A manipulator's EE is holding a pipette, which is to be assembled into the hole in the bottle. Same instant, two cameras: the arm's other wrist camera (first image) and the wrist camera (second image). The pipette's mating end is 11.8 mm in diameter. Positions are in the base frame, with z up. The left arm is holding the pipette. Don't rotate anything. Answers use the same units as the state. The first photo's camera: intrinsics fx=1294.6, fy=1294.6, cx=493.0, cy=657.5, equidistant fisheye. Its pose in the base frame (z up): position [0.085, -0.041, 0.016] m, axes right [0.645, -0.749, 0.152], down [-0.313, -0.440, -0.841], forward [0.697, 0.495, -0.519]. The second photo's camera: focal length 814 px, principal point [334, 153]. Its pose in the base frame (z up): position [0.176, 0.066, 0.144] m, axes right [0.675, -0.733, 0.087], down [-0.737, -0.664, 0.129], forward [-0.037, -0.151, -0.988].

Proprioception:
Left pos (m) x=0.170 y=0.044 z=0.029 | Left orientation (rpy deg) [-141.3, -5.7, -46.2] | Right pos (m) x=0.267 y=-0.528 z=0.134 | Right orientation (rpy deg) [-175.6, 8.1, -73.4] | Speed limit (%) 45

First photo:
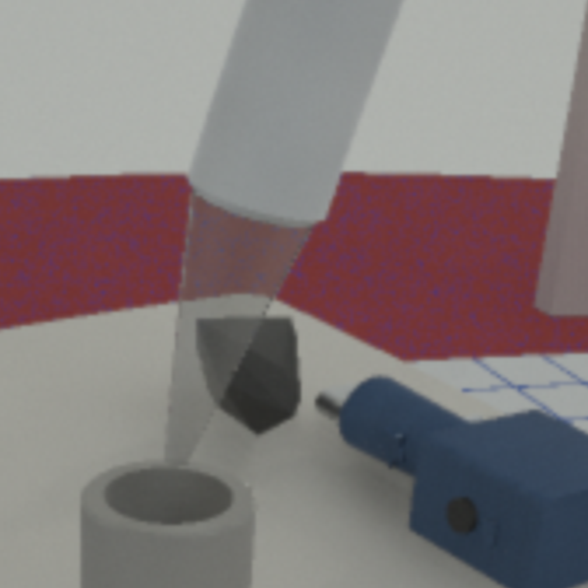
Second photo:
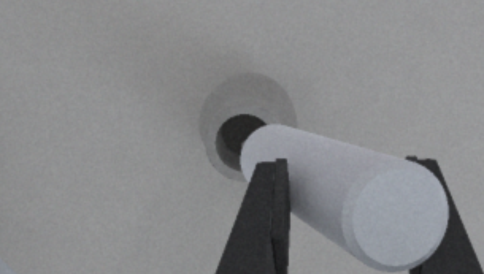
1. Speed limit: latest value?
45%
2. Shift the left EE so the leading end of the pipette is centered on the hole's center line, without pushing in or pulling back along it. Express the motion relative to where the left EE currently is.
x=0.000 y=0.001 z=0.000
